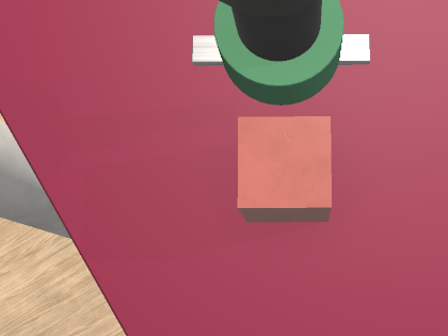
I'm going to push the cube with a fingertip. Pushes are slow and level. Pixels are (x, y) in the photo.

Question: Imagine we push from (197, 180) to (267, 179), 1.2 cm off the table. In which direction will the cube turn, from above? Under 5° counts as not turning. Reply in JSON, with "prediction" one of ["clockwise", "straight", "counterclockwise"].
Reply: {"prediction": "straight"}
